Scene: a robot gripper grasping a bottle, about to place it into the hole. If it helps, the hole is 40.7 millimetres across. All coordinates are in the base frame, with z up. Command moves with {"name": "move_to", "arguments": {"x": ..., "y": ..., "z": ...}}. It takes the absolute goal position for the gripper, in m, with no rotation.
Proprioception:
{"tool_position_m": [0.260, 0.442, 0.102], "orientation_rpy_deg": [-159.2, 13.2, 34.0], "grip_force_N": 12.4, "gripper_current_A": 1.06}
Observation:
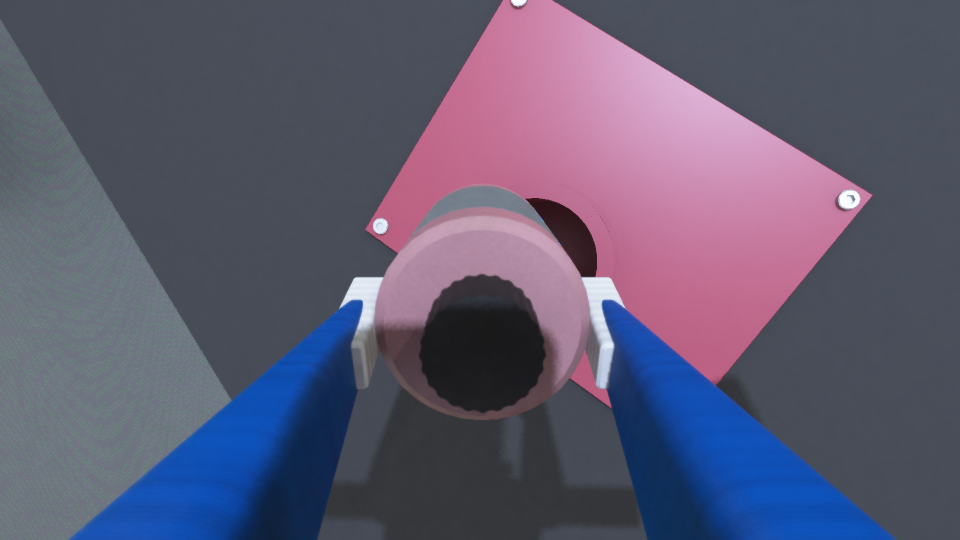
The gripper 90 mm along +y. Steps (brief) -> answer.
Now at [0.260, 0.442, 0.102]
Move by [0.000, 0.090, 0.000]
x: 0.260 + 0.000 = 0.260
y: 0.442 + 0.090 = 0.532
z: 0.102 + 0.000 = 0.102
=> {"name": "move_to", "arguments": {"x": 0.260, "y": 0.532, "z": 0.102}}
